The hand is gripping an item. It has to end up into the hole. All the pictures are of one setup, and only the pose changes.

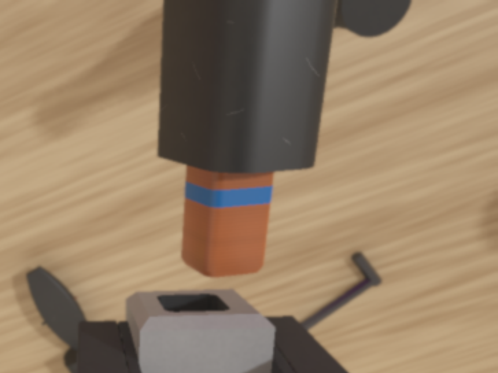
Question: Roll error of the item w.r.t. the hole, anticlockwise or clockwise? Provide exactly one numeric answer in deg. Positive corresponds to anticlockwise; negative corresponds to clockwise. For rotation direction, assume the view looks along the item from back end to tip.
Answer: +14.9
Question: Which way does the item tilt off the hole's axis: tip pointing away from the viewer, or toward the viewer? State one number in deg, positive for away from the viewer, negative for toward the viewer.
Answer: +4.5

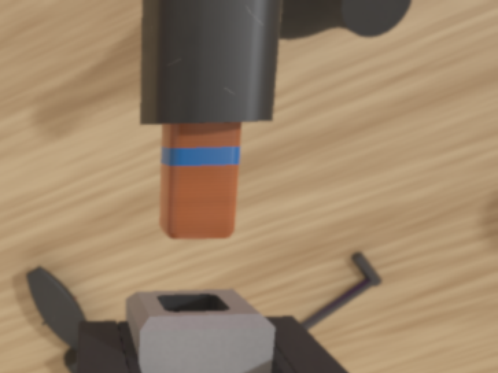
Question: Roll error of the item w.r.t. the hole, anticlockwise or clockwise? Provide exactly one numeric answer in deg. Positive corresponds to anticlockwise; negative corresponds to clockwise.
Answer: 0.0
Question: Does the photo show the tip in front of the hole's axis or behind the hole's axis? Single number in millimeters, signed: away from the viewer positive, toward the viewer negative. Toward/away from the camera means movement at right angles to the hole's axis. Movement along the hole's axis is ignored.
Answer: 0.0
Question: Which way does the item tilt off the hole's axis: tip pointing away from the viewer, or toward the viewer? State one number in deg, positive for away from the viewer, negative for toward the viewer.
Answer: 0.0

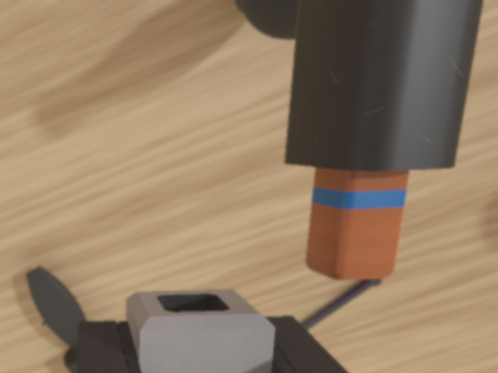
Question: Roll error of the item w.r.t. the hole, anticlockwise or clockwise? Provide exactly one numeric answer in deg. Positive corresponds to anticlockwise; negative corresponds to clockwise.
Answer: +6.9
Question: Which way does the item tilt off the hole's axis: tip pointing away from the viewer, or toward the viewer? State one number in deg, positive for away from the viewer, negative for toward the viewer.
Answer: 0.0

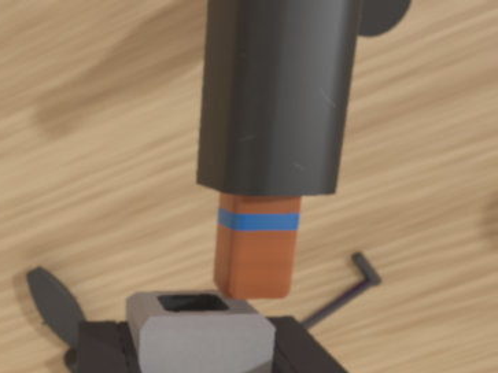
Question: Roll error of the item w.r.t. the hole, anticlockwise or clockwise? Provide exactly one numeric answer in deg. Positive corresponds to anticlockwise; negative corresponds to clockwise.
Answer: +1.0

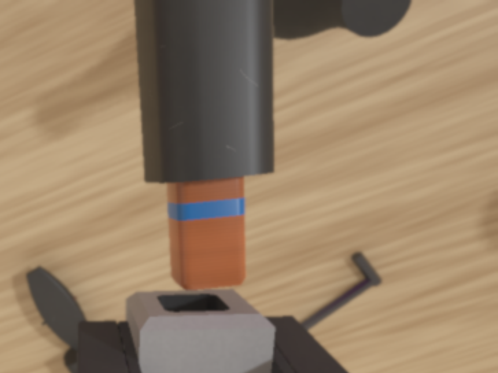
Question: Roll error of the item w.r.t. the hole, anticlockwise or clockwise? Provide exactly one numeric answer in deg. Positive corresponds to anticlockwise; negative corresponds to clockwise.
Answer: +1.1
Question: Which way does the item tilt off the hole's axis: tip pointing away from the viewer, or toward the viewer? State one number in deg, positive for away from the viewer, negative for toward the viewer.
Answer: -3.1

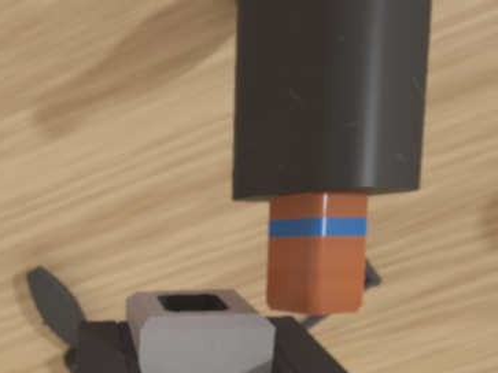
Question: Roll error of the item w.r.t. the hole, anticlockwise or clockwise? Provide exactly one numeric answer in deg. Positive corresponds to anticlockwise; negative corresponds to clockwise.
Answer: +23.0
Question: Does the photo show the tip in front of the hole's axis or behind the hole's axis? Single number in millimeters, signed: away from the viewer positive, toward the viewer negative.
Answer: -4.7
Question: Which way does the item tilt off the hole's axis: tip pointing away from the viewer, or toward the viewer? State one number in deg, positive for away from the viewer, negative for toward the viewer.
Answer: -10.6
